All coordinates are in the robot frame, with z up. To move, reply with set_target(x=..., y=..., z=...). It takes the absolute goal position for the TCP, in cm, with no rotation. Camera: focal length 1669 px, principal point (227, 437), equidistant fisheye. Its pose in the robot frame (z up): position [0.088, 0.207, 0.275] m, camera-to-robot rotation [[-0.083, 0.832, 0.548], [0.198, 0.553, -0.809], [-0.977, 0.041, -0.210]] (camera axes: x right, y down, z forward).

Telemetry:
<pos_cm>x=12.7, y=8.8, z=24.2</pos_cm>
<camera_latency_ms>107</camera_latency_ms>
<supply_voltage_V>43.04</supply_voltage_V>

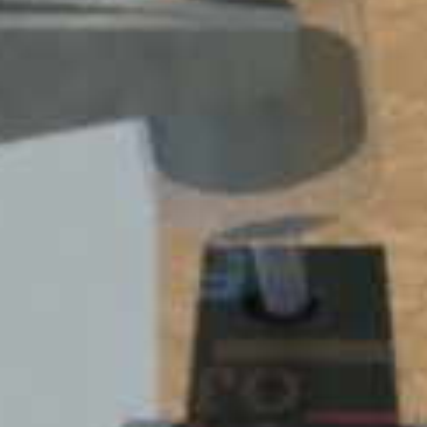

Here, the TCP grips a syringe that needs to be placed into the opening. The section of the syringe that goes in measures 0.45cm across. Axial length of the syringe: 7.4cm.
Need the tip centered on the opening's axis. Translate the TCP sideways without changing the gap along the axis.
set_target(x=12.7, y=8.5, z=24.2)

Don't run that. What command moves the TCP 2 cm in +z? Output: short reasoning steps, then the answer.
Now at x=12.7, y=8.8, z=24.2
Move by x=0.0, y=0.0, z=2.0
x: 12.7 + 0.0 = 12.7
y: 8.8 + 0.0 = 8.8
z: 24.2 + 2.0 = 26.2
Answer: set_target(x=12.7, y=8.8, z=26.2)
